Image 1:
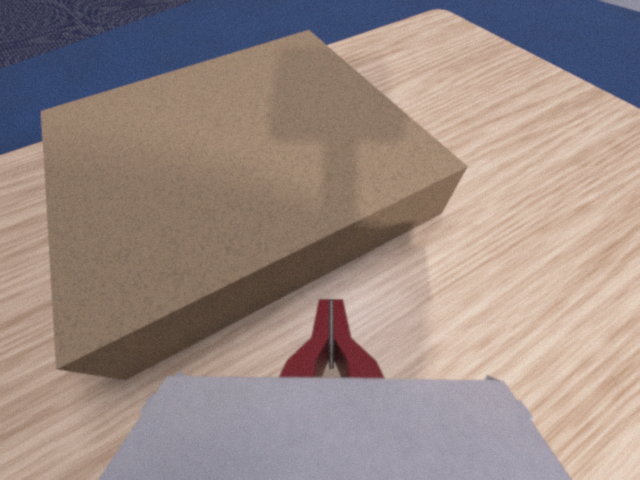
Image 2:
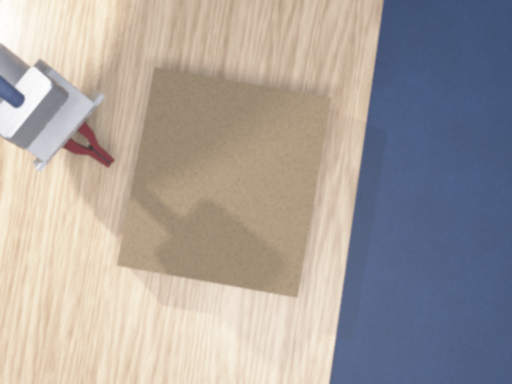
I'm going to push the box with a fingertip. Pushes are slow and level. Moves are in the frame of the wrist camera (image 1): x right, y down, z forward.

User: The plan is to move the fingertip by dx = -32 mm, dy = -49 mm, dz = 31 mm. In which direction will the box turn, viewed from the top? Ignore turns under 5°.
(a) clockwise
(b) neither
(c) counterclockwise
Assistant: b

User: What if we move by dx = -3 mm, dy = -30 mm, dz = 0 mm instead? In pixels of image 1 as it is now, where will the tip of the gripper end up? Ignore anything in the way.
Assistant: [324, 243]

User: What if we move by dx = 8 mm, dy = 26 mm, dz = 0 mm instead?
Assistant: [348, 365]

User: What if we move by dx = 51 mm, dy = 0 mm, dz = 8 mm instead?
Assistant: [435, 305]
